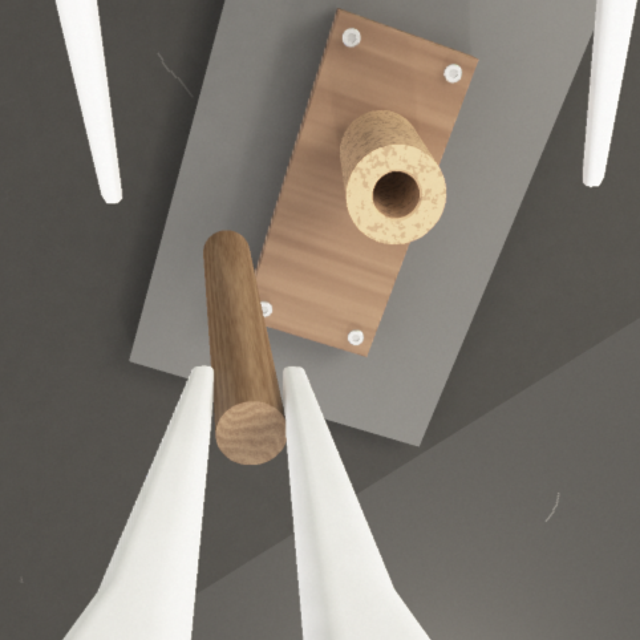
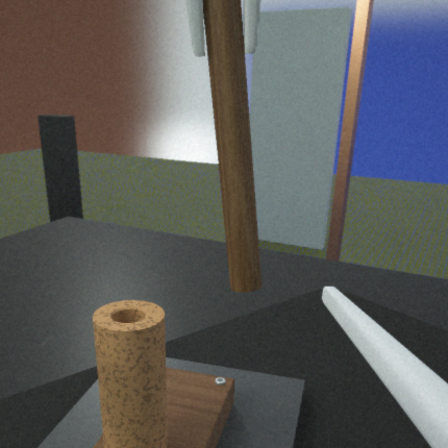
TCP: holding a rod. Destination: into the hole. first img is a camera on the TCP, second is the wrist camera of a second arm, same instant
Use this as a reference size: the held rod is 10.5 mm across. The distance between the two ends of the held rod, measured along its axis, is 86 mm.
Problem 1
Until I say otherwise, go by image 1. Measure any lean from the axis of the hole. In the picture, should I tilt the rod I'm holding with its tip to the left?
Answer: No
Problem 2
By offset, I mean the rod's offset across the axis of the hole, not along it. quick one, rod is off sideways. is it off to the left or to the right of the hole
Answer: to the left
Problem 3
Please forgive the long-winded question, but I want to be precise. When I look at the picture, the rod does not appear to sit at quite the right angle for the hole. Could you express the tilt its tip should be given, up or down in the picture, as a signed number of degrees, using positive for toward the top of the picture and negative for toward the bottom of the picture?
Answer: -2°
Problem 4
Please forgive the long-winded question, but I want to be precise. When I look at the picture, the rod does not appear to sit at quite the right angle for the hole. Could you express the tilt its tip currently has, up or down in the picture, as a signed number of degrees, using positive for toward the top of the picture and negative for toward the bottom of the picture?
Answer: +2°
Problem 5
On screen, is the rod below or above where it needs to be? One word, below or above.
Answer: below
